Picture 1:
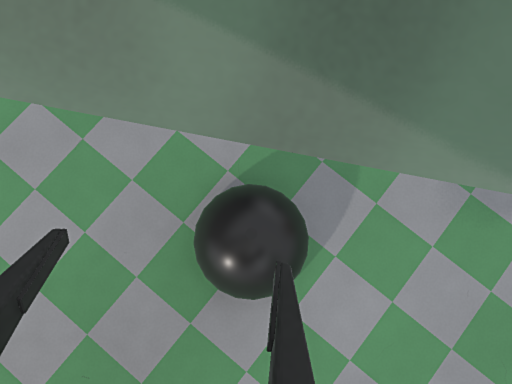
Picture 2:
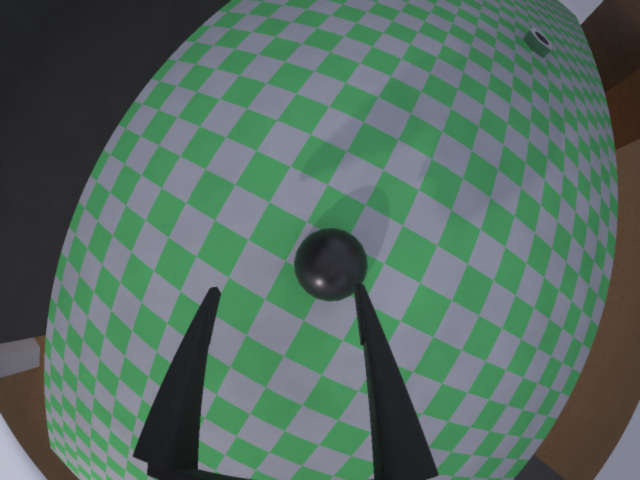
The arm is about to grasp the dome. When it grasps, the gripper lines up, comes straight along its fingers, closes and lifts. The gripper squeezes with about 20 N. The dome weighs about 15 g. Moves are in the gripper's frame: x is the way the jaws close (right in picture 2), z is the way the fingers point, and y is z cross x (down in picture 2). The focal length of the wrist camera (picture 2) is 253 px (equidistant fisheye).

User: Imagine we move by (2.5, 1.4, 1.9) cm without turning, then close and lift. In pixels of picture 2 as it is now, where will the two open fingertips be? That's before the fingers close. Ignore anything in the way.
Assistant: (275, 276) and (391, 271)

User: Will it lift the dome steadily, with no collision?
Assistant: No.
